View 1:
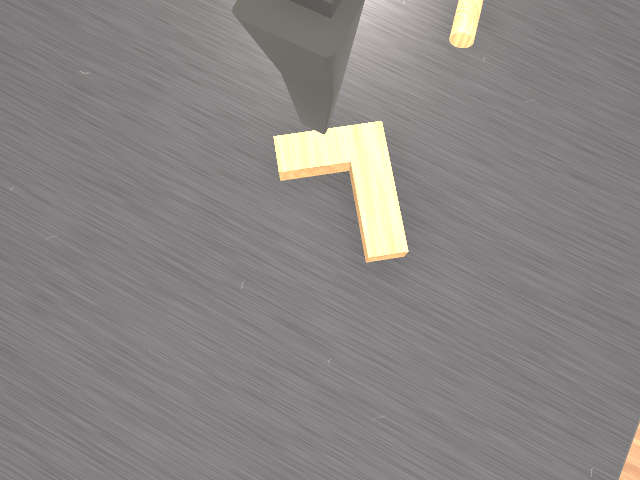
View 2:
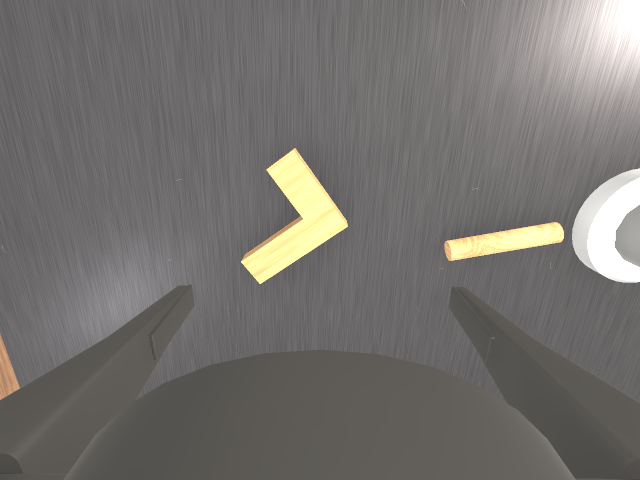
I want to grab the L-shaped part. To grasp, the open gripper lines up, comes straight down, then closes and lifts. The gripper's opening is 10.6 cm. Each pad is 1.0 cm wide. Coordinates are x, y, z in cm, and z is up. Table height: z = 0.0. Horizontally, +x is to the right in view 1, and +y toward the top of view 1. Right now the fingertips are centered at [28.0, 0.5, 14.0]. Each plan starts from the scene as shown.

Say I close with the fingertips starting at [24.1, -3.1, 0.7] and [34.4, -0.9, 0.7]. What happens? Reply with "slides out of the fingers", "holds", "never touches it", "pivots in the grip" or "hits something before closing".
holds

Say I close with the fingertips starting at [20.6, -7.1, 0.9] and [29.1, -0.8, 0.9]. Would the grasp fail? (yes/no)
yes

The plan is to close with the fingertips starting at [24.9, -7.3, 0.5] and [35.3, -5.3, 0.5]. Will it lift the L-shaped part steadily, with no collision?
Yes
